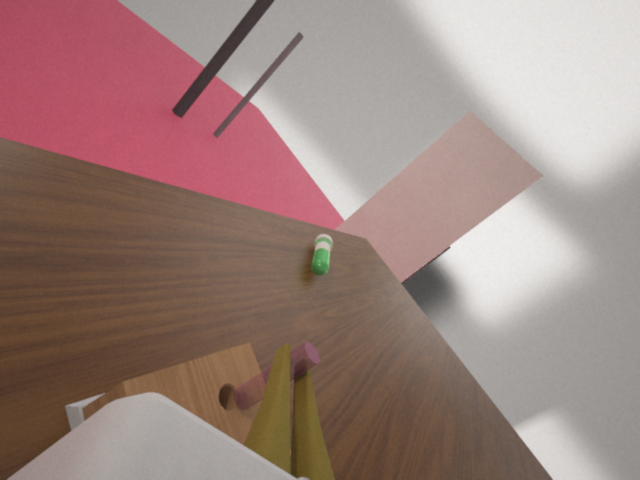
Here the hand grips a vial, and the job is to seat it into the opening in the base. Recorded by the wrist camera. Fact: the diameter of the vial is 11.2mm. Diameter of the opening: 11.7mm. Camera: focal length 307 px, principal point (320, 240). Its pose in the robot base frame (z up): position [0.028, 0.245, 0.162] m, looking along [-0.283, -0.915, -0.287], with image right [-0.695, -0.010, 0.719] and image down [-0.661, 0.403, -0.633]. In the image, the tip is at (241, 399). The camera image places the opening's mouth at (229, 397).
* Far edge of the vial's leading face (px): (247, 396)
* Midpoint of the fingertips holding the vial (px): (292, 354)
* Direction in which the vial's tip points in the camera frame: [-0.78, 0.59, 0.22]
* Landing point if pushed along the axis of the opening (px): (238, 400)
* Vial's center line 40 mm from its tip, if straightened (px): (301, 369)
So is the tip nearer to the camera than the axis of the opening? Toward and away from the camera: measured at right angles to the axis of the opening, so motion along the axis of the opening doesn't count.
No
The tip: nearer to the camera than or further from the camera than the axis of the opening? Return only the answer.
Further
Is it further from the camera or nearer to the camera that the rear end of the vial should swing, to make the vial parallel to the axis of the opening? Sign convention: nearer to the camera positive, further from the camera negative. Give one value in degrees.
5
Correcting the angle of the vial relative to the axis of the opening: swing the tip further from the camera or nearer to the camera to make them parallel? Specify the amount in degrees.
Further, 5 degrees
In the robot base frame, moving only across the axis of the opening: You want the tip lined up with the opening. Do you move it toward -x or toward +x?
+x
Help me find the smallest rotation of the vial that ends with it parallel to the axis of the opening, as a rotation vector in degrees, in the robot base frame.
[-7, -1, -1]
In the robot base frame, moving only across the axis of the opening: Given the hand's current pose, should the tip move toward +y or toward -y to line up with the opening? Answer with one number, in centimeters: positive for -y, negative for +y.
-0.21
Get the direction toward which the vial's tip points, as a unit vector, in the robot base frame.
[0.09, 0.04, -1.00]
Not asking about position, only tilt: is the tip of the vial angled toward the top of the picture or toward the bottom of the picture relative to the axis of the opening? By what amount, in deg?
Down, 5 degrees
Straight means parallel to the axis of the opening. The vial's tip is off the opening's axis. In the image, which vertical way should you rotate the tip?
Up
